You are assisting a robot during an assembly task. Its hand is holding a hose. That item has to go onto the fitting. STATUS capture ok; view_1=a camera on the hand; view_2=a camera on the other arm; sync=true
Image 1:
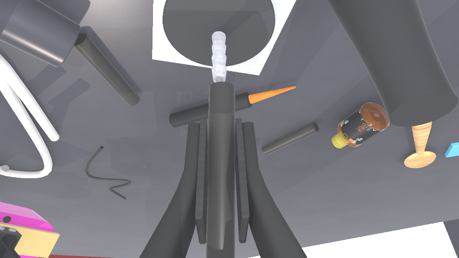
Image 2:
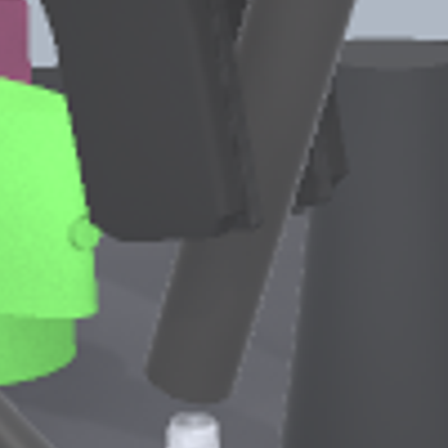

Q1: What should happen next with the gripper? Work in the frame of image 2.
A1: Tilt the hose's back end 15.1° to the left and 13.5° further from the camera, pivoting on its leading end. Move the hose 1 mm nearer to the camera. Then guide it straight on.
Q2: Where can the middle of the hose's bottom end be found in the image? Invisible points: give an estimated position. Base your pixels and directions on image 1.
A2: (222, 85)
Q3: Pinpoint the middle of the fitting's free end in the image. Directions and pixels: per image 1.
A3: (219, 79)
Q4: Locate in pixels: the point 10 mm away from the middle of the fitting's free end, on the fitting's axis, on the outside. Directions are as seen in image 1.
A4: (219, 103)
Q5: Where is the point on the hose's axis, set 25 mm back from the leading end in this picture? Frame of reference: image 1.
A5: (221, 160)
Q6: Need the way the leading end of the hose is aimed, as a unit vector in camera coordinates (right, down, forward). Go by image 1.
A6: [0.00, -0.98, 0.19]
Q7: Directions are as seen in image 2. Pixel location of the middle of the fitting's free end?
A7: (192, 420)
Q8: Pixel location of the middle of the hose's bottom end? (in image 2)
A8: (188, 379)
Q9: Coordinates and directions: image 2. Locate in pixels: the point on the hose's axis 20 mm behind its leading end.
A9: (244, 193)
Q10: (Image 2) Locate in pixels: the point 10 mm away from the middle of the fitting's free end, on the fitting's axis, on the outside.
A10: (190, 317)
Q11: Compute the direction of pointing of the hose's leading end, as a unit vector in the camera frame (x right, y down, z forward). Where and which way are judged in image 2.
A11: [-0.30, 0.79, 0.54]
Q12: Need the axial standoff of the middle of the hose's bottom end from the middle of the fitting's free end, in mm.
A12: 4
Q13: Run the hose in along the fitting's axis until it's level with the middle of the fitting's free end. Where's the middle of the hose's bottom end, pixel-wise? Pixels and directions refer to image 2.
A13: (189, 416)
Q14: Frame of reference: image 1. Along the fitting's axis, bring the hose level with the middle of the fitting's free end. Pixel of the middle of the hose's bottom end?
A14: (221, 77)
